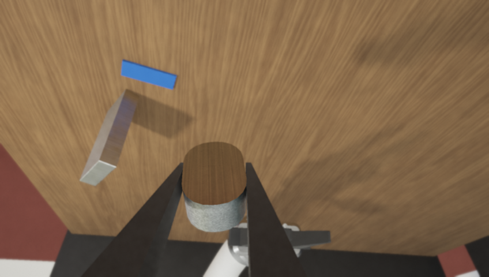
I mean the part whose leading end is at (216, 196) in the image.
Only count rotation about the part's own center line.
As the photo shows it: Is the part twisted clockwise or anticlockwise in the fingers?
anticlockwise
